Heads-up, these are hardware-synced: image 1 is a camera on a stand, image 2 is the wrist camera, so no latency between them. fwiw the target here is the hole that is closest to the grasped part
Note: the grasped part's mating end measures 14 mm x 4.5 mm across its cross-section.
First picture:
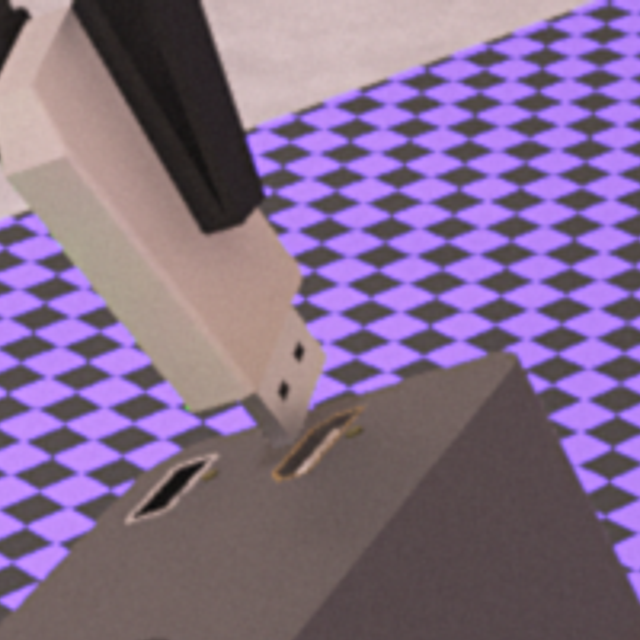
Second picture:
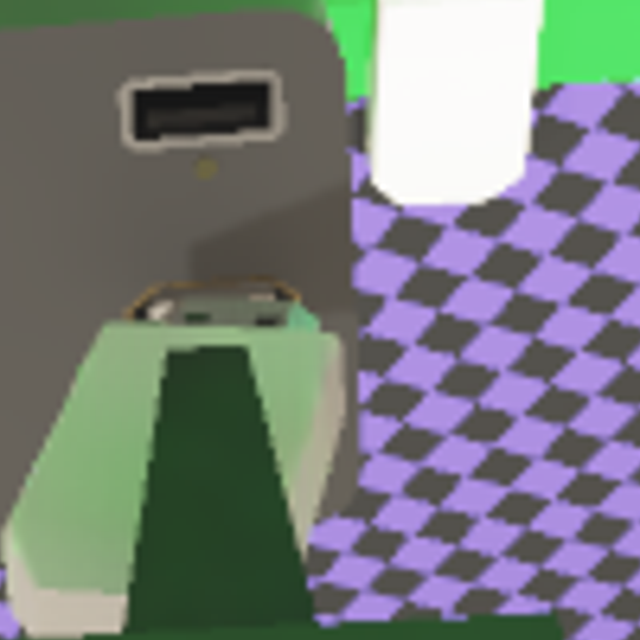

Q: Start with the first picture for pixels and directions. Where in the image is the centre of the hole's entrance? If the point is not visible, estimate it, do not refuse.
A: [314, 445]
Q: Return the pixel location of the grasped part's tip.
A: [296, 405]
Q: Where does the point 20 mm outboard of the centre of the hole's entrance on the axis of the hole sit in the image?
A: [224, 279]
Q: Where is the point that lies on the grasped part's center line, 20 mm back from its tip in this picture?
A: [189, 264]
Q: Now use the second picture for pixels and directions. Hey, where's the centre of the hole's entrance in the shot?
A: [214, 311]
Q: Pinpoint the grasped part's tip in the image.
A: [241, 320]
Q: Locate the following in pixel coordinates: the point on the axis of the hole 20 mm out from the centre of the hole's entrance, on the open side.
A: [234, 418]
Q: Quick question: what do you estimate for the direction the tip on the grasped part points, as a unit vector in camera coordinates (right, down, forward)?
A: [0.24, -0.38, 0.90]
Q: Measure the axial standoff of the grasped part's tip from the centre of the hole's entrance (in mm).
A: 4.1
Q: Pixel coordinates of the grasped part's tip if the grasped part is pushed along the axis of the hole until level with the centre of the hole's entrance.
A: [237, 299]
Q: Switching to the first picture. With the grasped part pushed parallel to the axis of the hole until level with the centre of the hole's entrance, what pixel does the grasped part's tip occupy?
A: [314, 438]
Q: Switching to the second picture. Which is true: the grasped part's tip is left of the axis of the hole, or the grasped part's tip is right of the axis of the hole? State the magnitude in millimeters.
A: 2.2 mm right
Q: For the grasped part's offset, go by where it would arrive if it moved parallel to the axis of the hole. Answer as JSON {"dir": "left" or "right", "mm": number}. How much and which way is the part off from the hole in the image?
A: {"dir": "right", "mm": 2.2}
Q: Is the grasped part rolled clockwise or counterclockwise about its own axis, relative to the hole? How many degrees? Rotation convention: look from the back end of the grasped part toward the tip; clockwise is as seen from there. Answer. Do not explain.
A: 0°
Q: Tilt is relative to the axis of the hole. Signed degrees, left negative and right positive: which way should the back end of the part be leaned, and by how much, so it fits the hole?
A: +16°
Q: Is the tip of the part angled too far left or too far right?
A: Too far right
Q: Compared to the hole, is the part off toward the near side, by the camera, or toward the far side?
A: Toward the near side, 0.7 mm.
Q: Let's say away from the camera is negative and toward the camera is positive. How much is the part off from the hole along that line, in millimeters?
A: +0.7 mm
